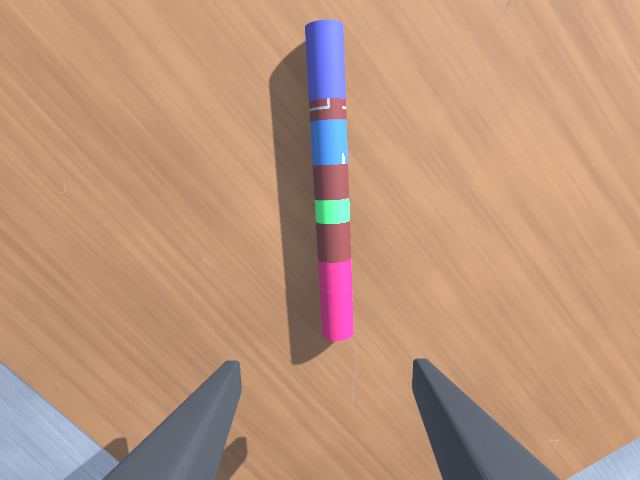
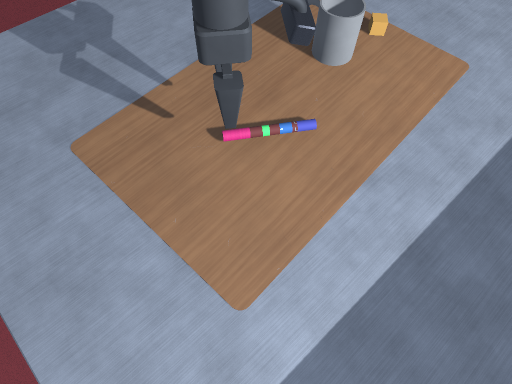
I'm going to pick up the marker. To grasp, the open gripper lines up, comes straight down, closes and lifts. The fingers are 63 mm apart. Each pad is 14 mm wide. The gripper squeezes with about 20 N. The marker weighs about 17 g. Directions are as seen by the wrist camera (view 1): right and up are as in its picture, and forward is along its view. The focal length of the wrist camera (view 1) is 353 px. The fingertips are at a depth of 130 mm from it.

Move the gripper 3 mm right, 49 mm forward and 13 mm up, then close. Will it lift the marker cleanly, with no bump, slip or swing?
Yes.

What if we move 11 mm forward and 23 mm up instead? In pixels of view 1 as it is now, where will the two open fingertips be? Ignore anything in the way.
[247, 306] and [405, 304]

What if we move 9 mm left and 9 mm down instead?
[217, 400] and [388, 399]

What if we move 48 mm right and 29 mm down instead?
[370, 455] and [542, 454]

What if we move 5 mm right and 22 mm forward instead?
[263, 355] and [410, 354]
